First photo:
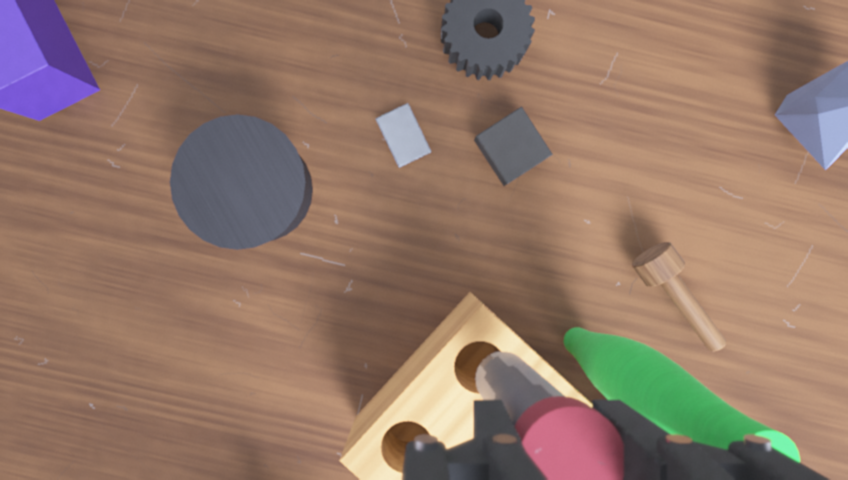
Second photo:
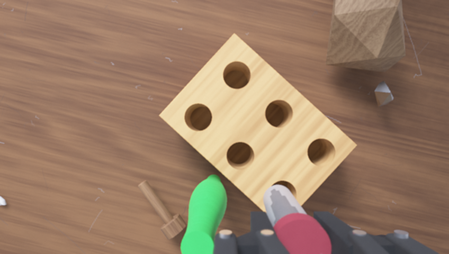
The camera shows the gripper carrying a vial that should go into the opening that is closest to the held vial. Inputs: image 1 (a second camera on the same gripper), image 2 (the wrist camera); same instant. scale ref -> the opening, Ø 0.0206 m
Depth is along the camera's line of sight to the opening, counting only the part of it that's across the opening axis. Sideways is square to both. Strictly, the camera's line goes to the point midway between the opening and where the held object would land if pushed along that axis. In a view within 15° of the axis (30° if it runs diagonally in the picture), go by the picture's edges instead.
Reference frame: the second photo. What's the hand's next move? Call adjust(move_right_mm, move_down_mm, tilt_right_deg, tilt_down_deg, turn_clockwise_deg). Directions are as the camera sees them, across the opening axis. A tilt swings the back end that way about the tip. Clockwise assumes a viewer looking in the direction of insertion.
adjust(6.3, 0.4, 3, -1, 0)
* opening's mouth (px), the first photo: [480, 367]
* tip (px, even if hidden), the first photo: [502, 378]
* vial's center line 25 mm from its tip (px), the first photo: [518, 397]
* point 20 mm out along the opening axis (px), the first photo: [486, 380]
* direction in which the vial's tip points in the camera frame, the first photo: [-0.06, 0.02, 1.00]
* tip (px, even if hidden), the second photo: [277, 199]
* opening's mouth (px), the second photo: [282, 194]
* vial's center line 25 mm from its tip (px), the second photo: [283, 210]
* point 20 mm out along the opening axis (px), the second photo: [288, 201]
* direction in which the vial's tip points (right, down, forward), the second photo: [0.06, -0.02, 1.00]
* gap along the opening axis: 15.2 mm
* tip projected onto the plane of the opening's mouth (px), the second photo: [273, 193]
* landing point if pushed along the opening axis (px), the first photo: [496, 368]
